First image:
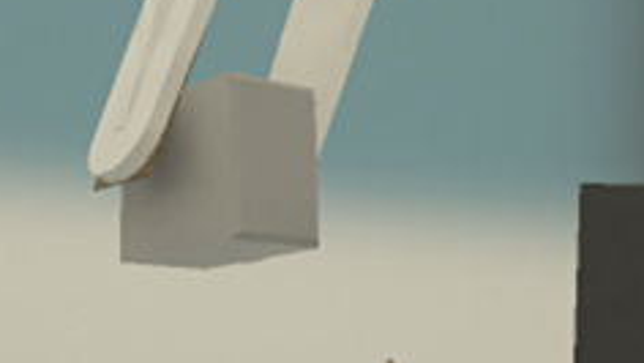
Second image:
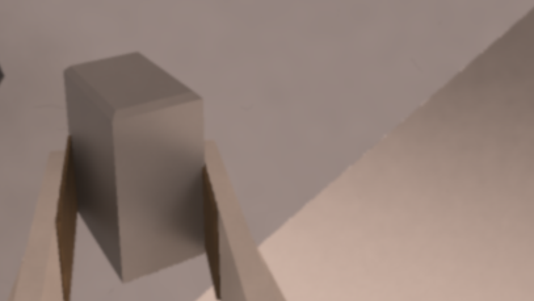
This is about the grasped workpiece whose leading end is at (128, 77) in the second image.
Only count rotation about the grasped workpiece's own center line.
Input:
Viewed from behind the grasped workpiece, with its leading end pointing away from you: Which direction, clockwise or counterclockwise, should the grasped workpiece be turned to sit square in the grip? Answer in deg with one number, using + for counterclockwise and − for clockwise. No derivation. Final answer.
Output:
22
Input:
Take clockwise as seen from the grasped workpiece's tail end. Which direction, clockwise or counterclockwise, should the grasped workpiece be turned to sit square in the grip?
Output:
counterclockwise
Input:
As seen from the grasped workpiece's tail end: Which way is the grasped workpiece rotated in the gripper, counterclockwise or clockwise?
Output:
clockwise
